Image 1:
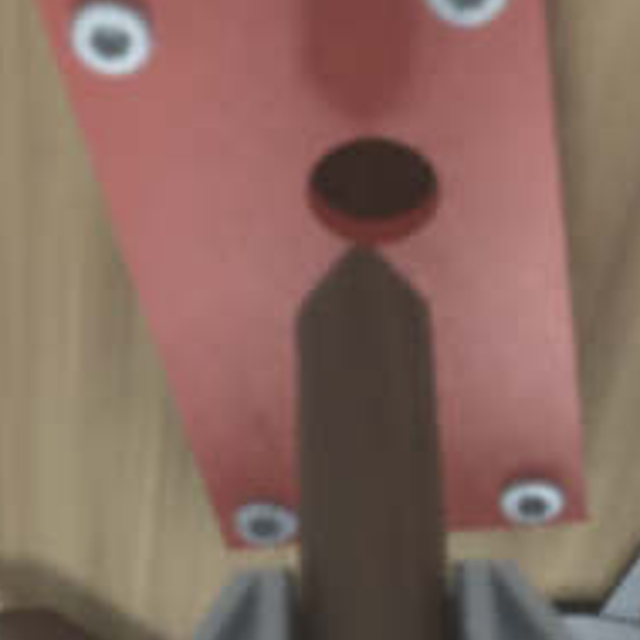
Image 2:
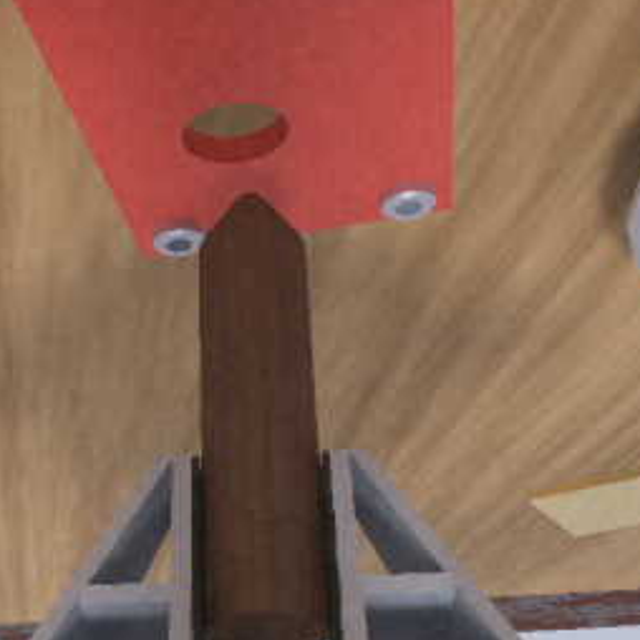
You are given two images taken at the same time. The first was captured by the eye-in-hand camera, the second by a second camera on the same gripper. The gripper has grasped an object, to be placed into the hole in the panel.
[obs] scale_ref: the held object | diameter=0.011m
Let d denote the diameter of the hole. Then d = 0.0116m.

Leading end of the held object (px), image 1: (360, 256)
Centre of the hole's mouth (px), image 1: (373, 193)
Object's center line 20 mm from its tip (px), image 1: (369, 459)
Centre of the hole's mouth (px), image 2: (235, 134)
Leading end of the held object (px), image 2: (249, 203)
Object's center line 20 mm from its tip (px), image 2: (256, 360)
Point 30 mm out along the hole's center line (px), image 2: (262, 390)
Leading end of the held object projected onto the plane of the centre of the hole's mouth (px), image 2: (242, 133)
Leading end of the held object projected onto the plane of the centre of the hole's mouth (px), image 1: (363, 192)

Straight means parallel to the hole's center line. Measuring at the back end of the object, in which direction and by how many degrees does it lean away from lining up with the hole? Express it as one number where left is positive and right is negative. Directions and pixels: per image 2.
+3°

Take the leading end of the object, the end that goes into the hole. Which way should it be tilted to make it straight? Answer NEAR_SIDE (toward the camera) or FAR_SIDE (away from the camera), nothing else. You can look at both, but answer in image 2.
NEAR_SIDE

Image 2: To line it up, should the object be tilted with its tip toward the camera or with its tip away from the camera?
Tilt it 11° with its tip toward the camera.

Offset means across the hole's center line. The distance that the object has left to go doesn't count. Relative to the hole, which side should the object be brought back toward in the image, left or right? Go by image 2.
Left

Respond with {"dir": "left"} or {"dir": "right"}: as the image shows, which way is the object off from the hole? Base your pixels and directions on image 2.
{"dir": "right"}
